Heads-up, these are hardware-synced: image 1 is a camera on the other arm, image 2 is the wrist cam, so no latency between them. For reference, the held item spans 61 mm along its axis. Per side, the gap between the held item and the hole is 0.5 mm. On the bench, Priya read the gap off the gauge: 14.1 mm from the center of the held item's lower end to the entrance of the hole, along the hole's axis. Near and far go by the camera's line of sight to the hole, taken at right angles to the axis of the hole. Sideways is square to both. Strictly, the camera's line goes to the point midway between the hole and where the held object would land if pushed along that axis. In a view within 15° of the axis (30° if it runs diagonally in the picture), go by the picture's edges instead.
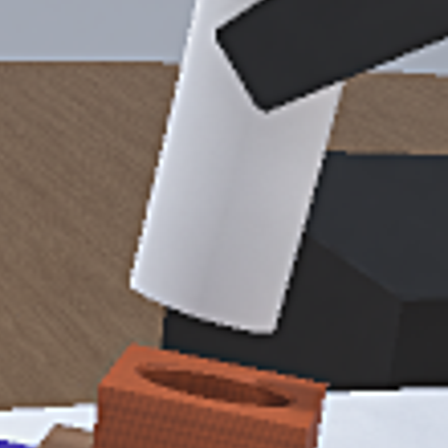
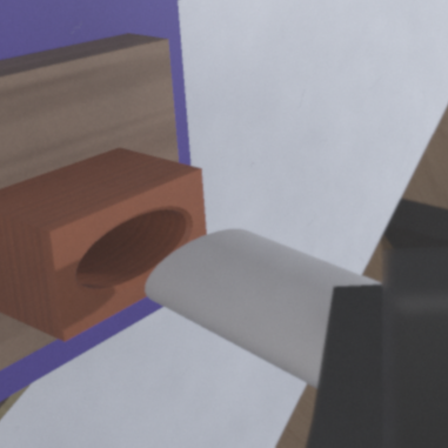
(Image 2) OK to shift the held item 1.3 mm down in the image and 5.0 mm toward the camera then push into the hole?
No. Swing the held item's back end 4° up in the image and 7° away from the camera, pivoting on its tip. Then make that move, and slide it straight in.

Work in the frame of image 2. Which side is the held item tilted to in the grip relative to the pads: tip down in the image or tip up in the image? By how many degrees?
down, 1°
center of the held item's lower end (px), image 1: (201, 305)
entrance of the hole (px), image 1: (215, 384)
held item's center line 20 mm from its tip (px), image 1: (228, 206)
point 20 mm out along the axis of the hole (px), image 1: (228, 283)
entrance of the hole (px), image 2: (138, 248)
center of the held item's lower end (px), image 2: (203, 264)
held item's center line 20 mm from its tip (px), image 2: (268, 293)
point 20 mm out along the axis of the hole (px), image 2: (207, 272)
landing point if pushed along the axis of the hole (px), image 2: (156, 248)
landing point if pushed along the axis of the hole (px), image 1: (193, 375)
